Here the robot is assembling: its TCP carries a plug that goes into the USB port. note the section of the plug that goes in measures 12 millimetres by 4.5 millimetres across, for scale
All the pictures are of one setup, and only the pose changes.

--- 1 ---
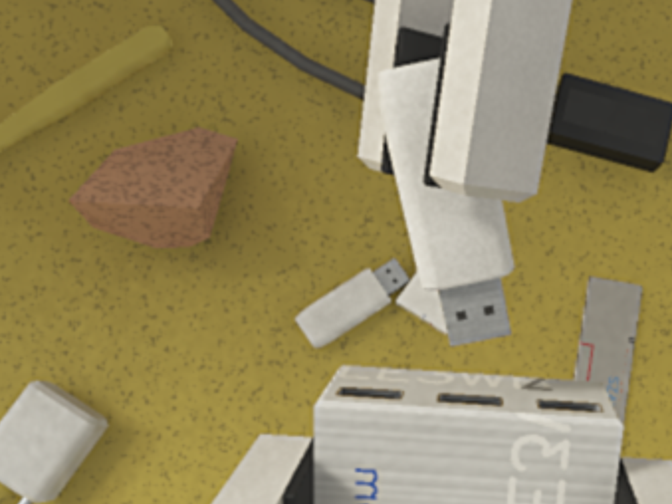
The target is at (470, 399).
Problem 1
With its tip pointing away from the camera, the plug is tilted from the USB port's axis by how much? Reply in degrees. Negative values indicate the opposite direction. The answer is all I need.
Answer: 4

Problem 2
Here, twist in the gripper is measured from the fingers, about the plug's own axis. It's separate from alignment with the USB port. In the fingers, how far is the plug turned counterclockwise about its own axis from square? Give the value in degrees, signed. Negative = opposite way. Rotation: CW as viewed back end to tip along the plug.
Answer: -30

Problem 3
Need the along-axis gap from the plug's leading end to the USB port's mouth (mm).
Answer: 13.5 mm

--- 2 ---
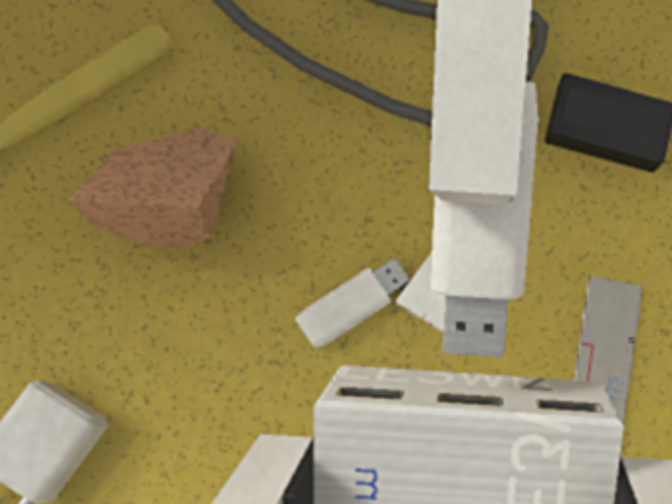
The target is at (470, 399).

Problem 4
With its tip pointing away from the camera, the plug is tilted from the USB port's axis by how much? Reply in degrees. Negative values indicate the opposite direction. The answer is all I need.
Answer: 0

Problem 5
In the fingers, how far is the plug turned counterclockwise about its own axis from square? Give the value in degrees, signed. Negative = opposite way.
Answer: 0

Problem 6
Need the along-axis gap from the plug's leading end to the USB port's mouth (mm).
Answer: 9.9 mm

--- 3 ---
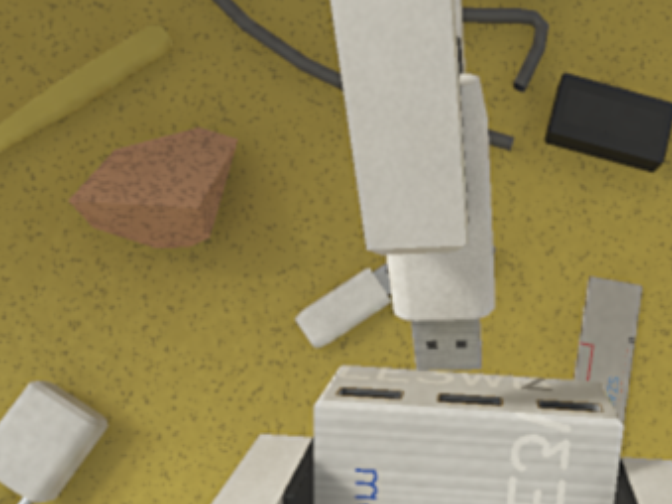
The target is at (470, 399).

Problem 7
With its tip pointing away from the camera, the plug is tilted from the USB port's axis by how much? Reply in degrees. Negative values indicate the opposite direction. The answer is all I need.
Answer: 17

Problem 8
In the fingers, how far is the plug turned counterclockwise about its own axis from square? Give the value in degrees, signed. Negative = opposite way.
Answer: -1

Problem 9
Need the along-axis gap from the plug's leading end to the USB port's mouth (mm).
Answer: 9.9 mm

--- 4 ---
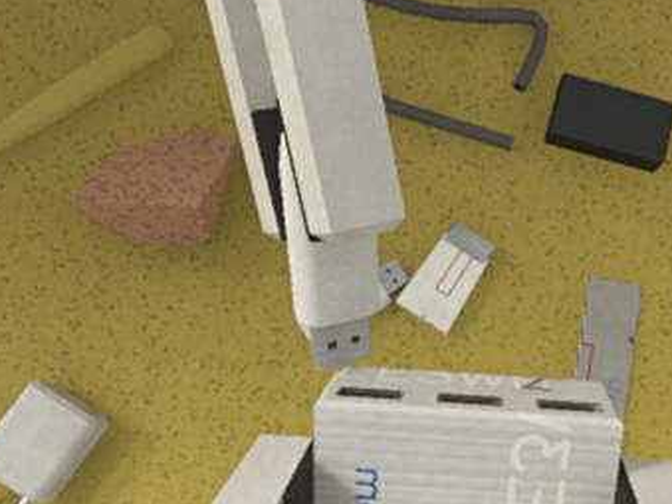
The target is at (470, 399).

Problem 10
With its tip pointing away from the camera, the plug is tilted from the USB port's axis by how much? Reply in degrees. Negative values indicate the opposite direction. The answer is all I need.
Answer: 16

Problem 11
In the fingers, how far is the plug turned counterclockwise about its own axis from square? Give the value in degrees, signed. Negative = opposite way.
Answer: -2

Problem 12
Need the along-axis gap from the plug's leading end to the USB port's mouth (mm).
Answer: 1.5 mm

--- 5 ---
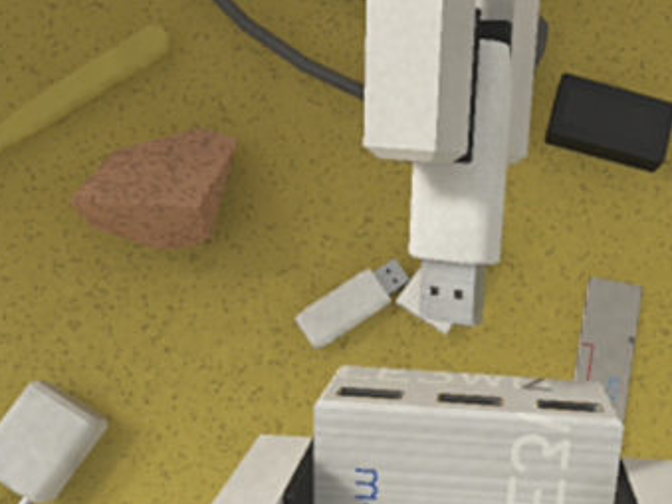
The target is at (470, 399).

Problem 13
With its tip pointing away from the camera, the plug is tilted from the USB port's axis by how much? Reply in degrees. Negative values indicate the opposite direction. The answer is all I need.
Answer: -3

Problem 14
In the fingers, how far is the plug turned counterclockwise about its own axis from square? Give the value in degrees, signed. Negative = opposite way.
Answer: 0

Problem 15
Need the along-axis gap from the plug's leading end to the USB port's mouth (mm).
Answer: 16.0 mm

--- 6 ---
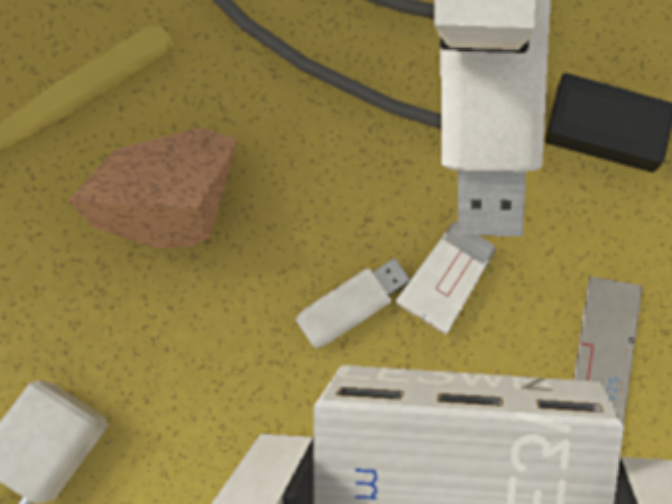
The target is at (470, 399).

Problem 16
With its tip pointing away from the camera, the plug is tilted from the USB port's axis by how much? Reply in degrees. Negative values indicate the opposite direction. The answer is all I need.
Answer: 7

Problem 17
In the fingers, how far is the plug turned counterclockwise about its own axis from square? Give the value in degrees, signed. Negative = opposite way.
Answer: 0

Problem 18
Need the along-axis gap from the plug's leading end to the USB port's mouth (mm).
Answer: 33.8 mm

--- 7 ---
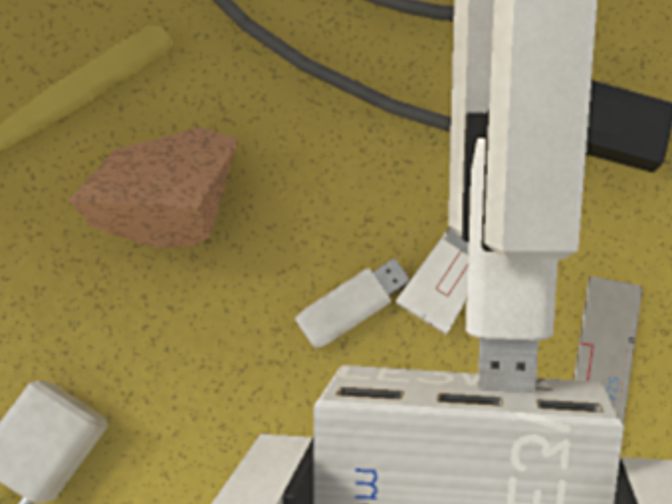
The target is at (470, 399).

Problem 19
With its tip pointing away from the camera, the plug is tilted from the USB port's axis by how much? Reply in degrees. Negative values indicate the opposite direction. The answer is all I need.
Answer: 0

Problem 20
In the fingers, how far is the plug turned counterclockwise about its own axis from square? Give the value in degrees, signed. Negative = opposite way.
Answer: -18

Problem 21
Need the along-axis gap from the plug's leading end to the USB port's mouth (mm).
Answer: 0.3 mm

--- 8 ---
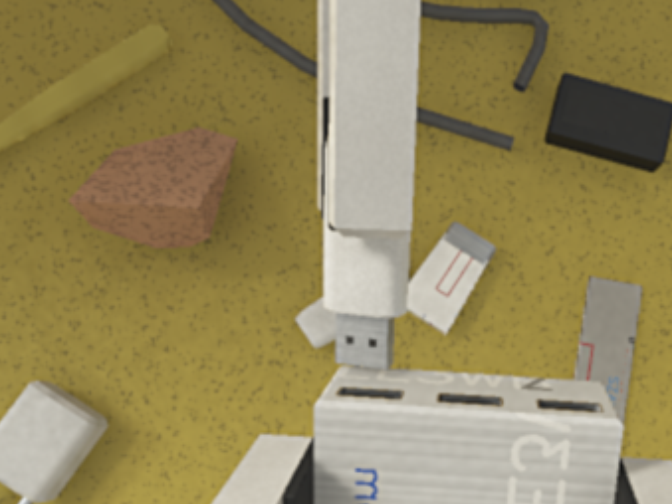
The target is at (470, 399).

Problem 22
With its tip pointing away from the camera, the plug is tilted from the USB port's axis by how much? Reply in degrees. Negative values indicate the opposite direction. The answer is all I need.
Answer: 0

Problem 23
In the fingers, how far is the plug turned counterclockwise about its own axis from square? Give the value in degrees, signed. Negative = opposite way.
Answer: -29

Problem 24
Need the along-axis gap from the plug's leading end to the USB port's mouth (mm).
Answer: 1.4 mm
